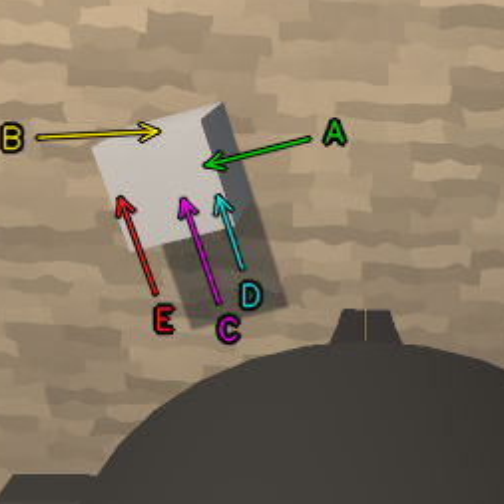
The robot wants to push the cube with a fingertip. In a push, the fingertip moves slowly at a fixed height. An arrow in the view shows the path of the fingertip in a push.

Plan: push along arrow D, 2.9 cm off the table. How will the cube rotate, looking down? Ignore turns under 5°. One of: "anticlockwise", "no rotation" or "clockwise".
anticlockwise
